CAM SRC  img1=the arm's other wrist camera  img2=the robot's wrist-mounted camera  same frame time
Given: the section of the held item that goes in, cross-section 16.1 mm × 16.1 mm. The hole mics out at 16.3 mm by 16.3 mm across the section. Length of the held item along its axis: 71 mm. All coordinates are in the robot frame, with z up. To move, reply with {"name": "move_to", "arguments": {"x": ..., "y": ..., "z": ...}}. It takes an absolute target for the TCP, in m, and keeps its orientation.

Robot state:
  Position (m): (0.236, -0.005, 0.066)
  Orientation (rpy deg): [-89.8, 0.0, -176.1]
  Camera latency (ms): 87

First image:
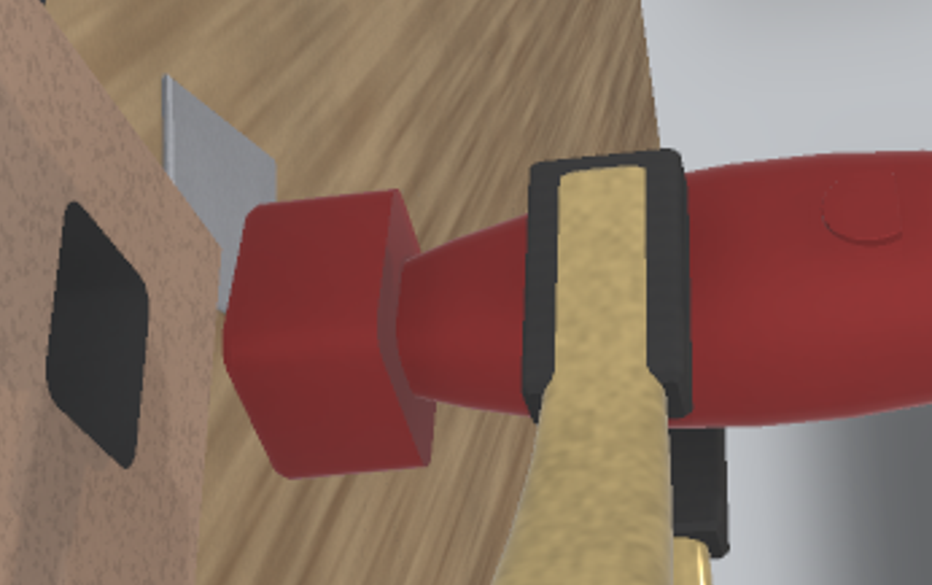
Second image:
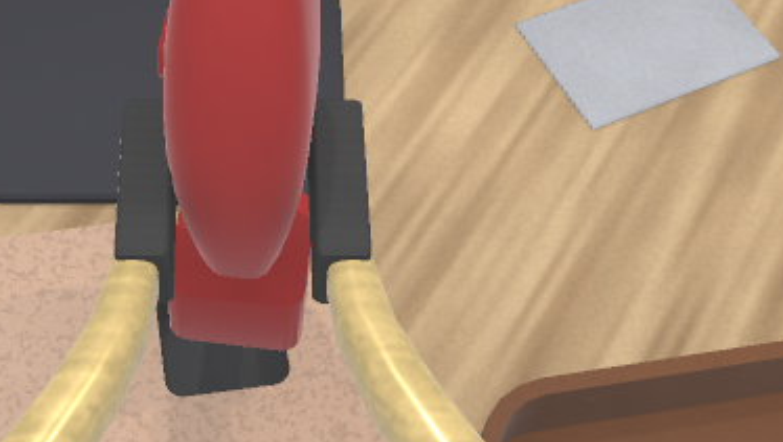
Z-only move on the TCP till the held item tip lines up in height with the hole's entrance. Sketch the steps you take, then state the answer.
Now at (0.236, -0.005, 0.066)
Move by (0.000, 0.000, -0.012)
x: 0.236 + 0.000 = 0.236
y: -0.005 + 0.000 = -0.005
z: 0.066 - 0.012 = 0.054
Final answer: {"name": "move_to", "arguments": {"x": 0.236, "y": -0.005, "z": 0.054}}
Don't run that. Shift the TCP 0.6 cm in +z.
{"name": "move_to", "arguments": {"x": 0.236, "y": -0.005, "z": 0.072}}
